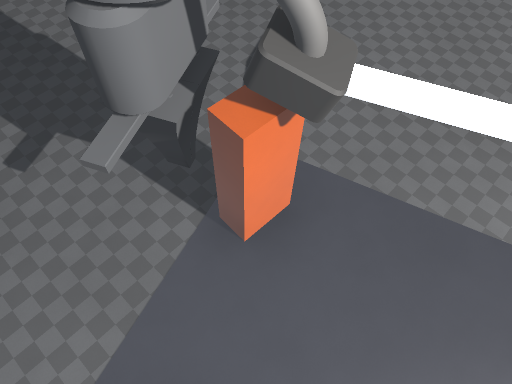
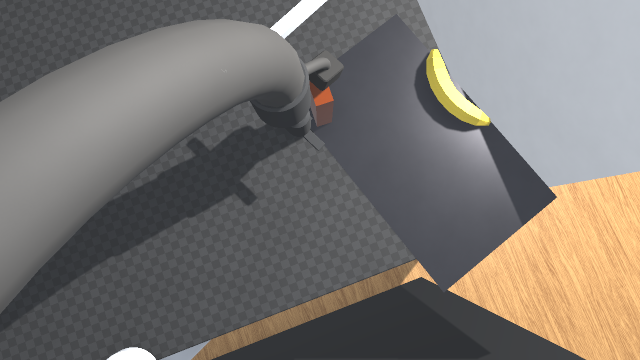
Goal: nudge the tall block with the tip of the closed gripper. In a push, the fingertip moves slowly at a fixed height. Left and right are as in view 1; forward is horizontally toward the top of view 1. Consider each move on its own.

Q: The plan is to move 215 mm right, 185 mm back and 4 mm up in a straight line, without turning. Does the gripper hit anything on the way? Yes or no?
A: Yes

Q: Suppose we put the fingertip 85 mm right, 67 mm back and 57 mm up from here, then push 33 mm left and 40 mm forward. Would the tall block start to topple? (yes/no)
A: yes
